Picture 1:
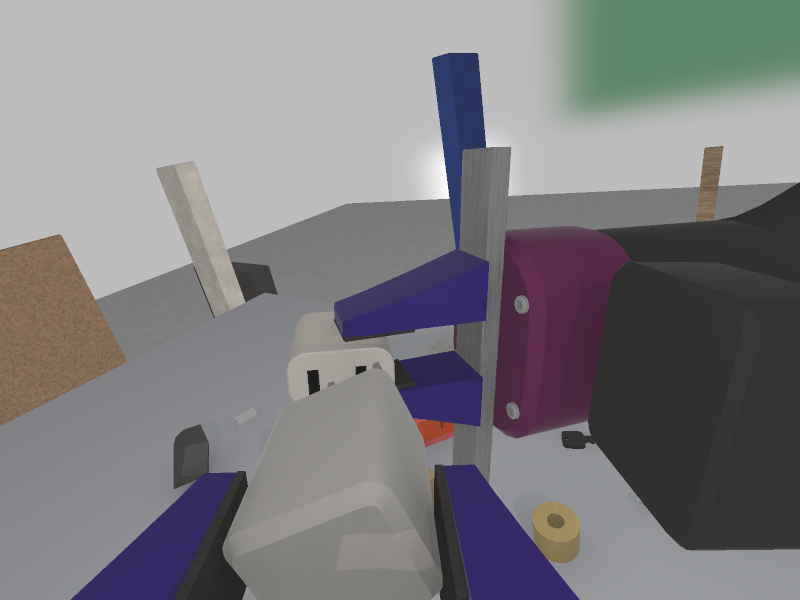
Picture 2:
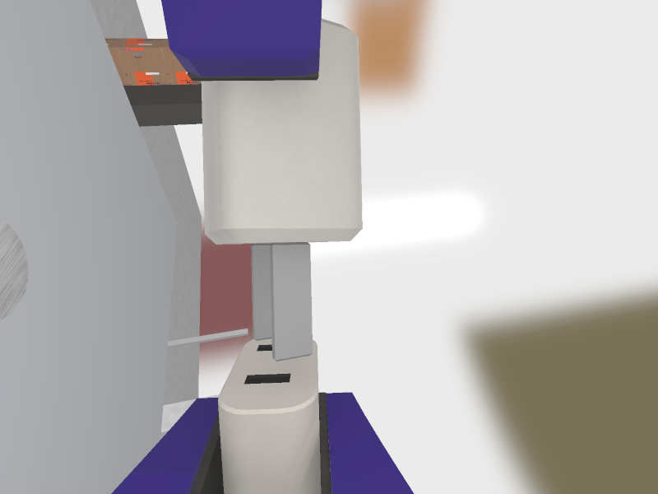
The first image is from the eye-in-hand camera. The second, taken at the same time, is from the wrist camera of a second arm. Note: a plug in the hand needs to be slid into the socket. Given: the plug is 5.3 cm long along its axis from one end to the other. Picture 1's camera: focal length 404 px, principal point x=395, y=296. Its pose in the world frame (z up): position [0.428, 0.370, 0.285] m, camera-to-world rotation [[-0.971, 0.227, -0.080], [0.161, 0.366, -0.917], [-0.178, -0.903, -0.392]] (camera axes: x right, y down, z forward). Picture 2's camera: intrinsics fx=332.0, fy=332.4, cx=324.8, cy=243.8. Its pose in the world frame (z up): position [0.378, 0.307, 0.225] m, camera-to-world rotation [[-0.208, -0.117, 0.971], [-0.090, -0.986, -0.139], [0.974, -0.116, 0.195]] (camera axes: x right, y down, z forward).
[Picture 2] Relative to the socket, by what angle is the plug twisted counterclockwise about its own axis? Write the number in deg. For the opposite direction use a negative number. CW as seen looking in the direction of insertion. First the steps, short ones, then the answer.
Across its leading end, its midline runs from x=262, y=349 to x=297, y=344
Matched to the socket, that would run from x=262, y=347 to x=298, y=346
So it's rolled about 24° counterclockwise
Final answer: 24
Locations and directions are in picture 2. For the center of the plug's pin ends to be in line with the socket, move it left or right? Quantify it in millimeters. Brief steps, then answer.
Leading end at x=280, y=347, socket at x=272, y=361
Gap along the axis ≈ 5.3 mm
Pushed straight in, it lands at x=281, y=375
Its miss has a component of 8.5 px right
Scale that way ≈ 5.44 px/mm
Offset = 8.5 / 5.44 = 1.6 mm
Final answer: left, 1.6 mm
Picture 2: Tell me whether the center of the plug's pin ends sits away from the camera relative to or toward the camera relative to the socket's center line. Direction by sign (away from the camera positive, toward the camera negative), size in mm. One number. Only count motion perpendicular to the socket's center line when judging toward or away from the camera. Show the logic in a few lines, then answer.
Picture 2: leading end at x=280, y=347, socket at x=272, y=361
Picture 1: leading end at x=358, y=381, socket at x=337, y=381
Let g be the gap along the axis, d the offset away from picture 2's camera, and s the offset to the right in picture 2
s ≈ 1.6 mm
In picture 2 it looks 2.3 mm out along the axis: 0.9 g + 0.44 d - 0.01 s = 2.3
In picture 1 it looks 5.3 mm across the axis (right is positive): -0.99 d - 0.17 s = 5.3
Solving: g = 5.3 mm, d = -5.6 mm
Final answer: -5.6
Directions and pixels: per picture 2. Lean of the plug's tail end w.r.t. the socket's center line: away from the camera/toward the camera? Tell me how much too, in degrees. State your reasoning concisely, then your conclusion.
Leading end at x=280, y=347
30 mm back along its center line: x=276, y=177
If it were straight, that would be at x=273, y=174
The difference has a component of 1.8 px away from the camera
At about 0.49 px/mm, that's 1.8 / 0.49 = 3.7 mm
Its tail end leans asin(3.7 / 30) = 7° that way, so its leading end points toward the camera
Final answer: away, 7°
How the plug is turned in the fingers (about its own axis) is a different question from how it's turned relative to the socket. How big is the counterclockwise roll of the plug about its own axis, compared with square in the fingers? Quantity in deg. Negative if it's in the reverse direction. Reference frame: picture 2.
24
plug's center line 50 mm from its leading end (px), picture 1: x=336, y=562
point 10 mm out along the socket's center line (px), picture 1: x=338, y=401
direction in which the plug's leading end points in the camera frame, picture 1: [-0.03, -0.30, 0.95]
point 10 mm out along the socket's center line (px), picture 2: x=270, y=311
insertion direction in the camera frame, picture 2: [0.02, 0.99, 0.12]
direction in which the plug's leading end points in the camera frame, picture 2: [0.02, 1.00, 0.00]
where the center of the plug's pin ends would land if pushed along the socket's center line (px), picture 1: x=357, y=371
